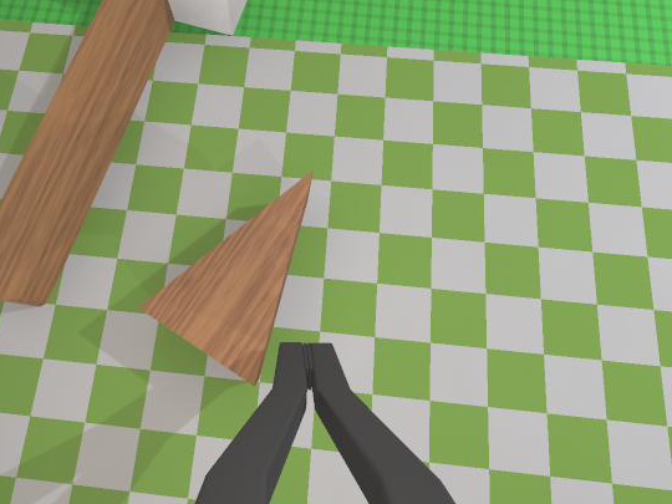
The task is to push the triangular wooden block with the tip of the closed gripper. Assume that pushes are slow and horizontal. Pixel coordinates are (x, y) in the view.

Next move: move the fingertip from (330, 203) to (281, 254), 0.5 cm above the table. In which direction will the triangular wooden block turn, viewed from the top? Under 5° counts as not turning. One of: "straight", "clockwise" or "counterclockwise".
counterclockwise
